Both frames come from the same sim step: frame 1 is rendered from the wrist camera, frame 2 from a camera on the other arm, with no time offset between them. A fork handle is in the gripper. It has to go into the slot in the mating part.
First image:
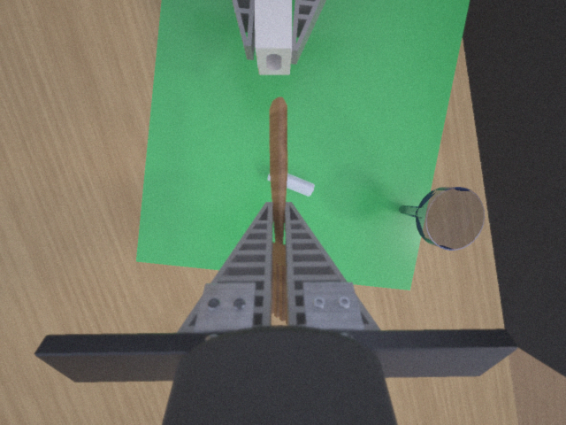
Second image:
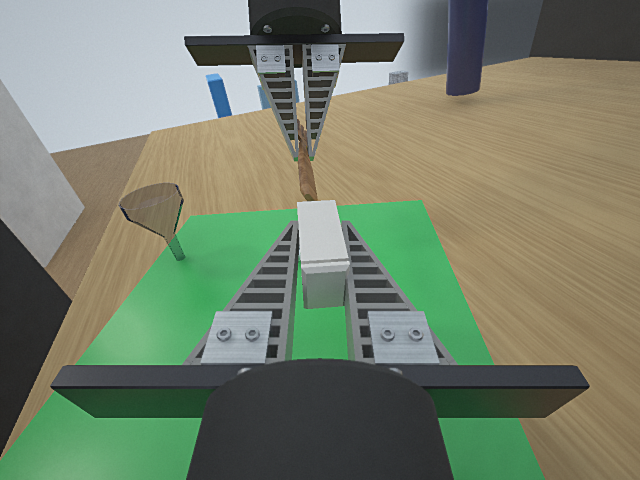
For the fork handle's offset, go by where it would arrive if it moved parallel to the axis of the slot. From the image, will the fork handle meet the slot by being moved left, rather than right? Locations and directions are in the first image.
Yes

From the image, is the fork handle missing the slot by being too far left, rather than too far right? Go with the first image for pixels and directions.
No

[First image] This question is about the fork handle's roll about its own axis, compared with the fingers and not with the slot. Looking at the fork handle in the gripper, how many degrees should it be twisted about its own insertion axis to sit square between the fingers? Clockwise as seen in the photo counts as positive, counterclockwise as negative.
-32°

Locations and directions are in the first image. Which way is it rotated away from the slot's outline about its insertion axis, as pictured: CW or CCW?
CW

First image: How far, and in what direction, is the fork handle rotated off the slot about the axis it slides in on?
32 degrees clockwise
